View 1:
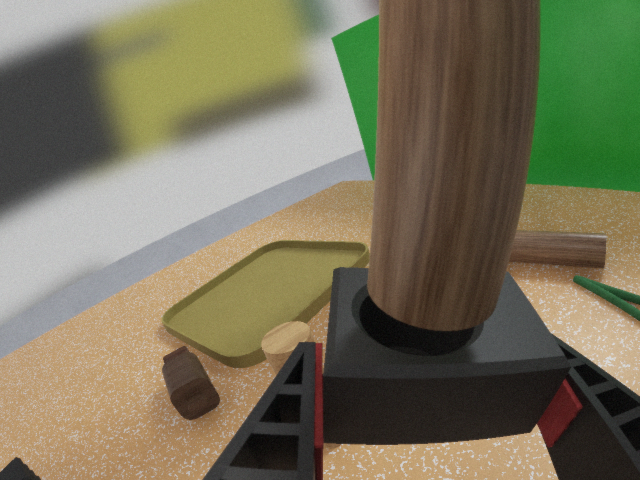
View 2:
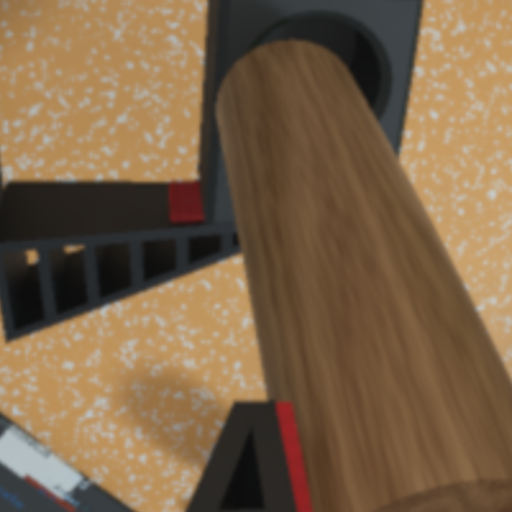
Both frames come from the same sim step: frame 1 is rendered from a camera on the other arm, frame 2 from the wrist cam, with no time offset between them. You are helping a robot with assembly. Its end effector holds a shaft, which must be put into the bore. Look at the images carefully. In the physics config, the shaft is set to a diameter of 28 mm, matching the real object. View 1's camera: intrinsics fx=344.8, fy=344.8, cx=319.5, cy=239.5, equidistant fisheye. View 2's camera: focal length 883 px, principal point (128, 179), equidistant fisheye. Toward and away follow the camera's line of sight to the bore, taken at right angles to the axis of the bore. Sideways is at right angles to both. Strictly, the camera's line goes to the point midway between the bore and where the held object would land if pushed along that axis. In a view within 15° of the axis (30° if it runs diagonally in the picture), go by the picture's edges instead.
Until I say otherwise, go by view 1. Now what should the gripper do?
Move the shaft 2 mm left and 7 mm to the far side. Then push it straight in.
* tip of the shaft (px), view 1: (432, 288)
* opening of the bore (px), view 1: (418, 309)
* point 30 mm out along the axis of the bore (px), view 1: (436, 190)
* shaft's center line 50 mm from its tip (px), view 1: (459, 34)
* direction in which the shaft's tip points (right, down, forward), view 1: [0.00, 0.91, 0.43]
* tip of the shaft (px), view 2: (287, 107)
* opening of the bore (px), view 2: (315, 86)
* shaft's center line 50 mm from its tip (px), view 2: (337, 247)
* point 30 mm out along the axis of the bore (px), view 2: (345, 152)
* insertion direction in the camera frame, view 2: [0.01, -0.48, 0.88]
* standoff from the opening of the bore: 11 mm
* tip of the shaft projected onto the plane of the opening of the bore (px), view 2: (279, 86)
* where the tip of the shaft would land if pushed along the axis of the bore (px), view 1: (424, 328)
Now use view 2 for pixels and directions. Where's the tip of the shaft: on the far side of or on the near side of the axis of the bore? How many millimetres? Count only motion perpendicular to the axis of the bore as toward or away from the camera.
near side, 3 mm
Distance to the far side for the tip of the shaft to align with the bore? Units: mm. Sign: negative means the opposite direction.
+3
